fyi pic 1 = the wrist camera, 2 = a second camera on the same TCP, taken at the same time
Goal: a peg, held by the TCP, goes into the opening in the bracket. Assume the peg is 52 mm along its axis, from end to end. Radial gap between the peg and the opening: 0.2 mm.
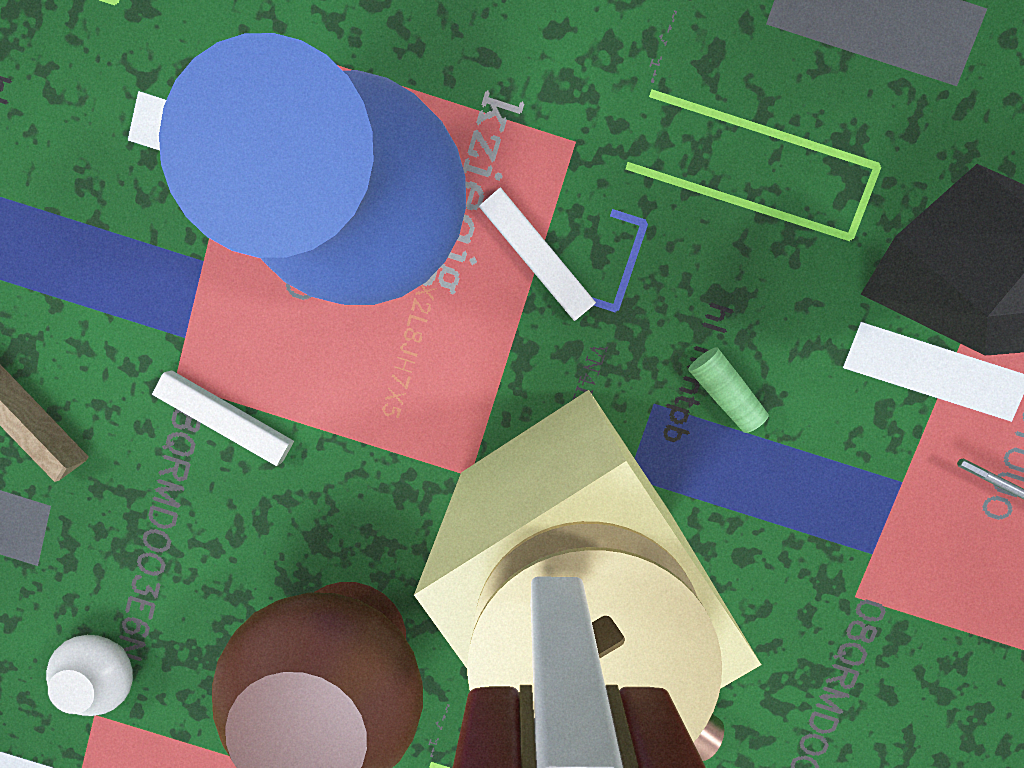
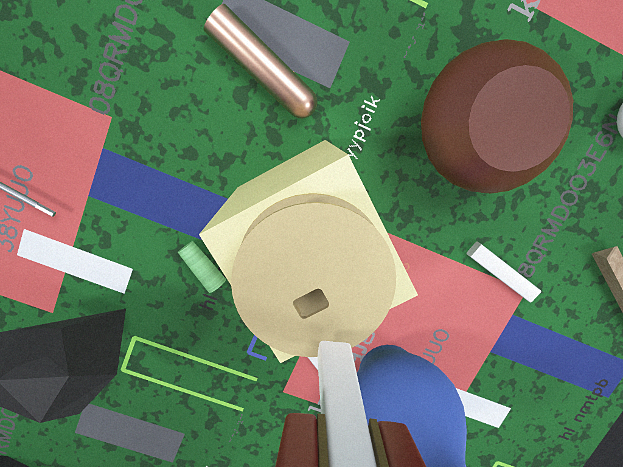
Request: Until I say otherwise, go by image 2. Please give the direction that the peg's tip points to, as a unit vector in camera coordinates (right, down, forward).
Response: [-0.02, -0.27, 0.96]
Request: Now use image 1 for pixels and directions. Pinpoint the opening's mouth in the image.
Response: (596, 640)
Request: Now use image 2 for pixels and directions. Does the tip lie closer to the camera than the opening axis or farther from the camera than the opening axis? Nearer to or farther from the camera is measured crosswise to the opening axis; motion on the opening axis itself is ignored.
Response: farther
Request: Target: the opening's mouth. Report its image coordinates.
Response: (311, 303)
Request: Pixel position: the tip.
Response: (334, 351)
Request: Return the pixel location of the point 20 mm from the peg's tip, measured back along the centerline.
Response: (339, 392)
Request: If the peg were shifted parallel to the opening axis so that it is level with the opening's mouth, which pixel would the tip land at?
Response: (332, 341)
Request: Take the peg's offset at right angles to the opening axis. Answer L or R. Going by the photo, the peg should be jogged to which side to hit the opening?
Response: L
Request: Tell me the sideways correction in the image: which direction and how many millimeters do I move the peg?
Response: Left, 5.1 mm
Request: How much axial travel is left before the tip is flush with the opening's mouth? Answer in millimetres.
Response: 6.3 mm
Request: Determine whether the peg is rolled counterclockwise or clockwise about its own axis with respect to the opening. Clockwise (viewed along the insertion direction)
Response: clockwise
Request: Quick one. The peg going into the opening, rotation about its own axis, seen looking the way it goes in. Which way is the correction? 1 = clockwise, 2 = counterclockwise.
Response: 2
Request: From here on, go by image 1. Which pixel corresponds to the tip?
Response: (556, 594)
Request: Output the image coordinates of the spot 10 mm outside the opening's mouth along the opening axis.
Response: (601, 667)
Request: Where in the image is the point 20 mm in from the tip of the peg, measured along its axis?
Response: (563, 649)
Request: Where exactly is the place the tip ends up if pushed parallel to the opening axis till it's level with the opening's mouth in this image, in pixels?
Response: (555, 580)
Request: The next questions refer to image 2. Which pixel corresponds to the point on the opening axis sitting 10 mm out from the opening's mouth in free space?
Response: (312, 318)
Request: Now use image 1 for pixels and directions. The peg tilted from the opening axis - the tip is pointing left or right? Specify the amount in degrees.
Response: 1 degree left
